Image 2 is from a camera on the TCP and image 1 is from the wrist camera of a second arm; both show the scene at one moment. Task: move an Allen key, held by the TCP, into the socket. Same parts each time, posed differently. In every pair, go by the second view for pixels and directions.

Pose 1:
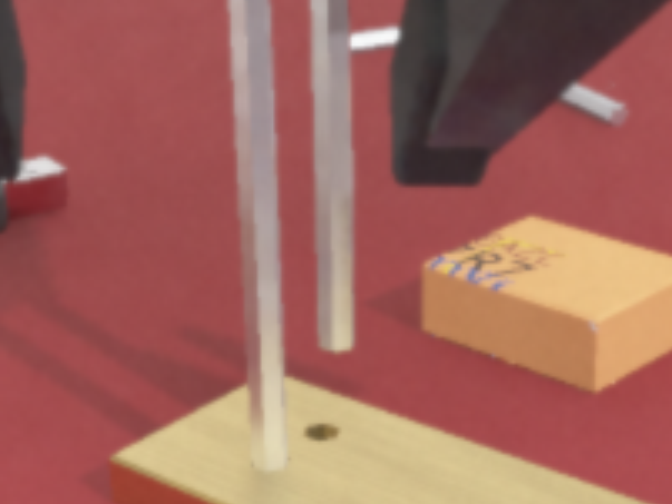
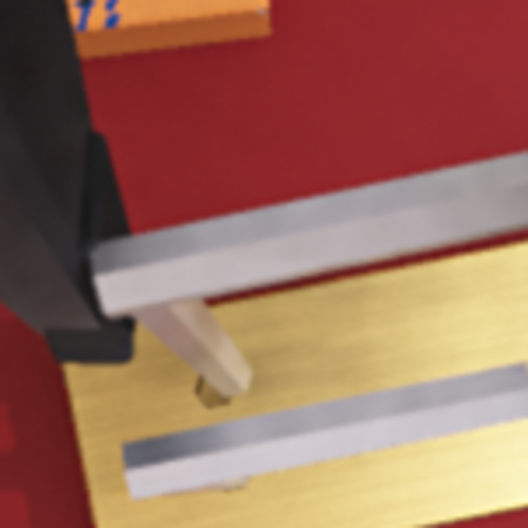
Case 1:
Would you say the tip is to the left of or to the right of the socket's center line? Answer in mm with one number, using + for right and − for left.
+2.7

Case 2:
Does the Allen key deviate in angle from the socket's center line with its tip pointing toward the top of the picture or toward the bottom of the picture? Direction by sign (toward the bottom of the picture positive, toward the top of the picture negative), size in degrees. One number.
+1

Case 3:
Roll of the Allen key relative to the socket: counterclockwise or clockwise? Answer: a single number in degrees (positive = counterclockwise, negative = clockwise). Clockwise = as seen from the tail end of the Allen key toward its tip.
+1

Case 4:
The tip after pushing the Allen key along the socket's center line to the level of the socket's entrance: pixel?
(239, 383)

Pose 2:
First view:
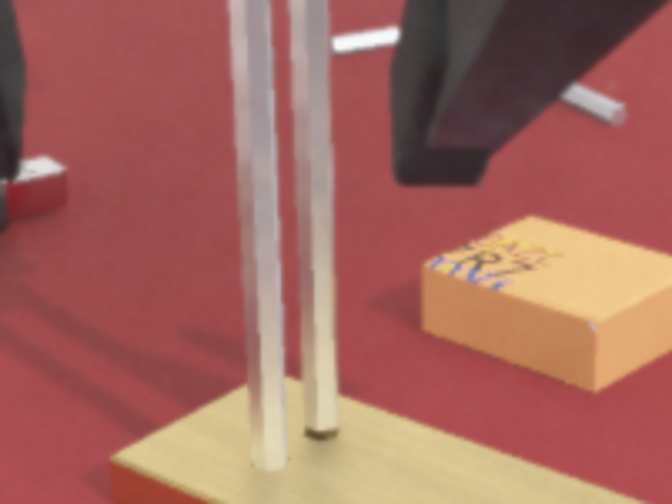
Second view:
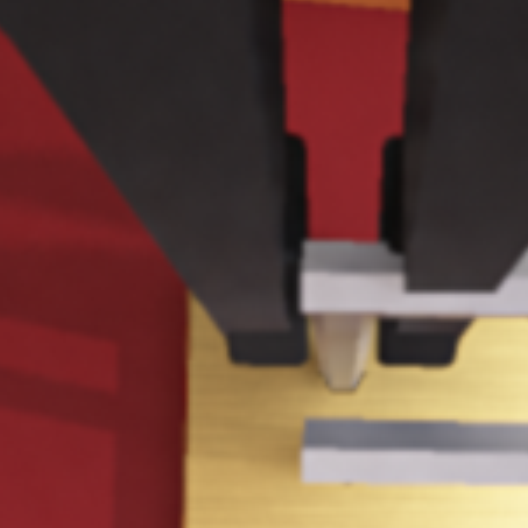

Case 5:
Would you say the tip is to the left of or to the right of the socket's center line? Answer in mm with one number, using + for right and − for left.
0.0

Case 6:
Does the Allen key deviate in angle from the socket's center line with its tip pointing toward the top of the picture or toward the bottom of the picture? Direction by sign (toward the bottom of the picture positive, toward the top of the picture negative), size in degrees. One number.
0

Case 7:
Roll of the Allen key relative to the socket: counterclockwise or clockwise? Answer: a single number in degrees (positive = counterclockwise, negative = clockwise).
0

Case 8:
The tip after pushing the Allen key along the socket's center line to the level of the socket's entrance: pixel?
(342, 371)
